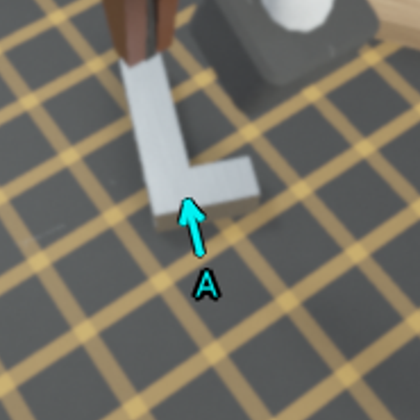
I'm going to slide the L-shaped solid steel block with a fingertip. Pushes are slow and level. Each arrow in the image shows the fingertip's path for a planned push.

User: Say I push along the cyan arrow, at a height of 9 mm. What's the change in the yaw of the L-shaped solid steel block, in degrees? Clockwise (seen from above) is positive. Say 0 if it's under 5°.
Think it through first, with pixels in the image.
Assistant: The push goes from (200, 253) to (187, 202).
In the image, it goes mostly up.
The center of mass is at (173, 150).
The push's line passes through the center of mass.
Pushing up, through the center of mass, slides it with almost no turn.
Answer: 0
